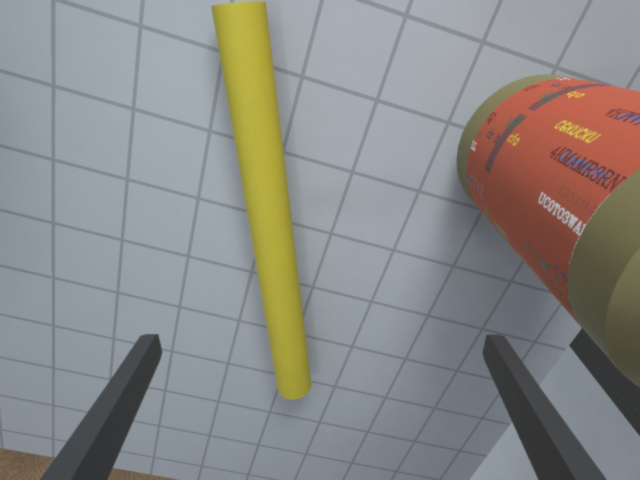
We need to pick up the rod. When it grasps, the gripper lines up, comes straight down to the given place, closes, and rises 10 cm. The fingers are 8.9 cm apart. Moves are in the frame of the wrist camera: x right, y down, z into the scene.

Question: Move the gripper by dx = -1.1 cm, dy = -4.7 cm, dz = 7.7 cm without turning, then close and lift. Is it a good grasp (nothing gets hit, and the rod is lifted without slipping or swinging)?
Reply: Yes.
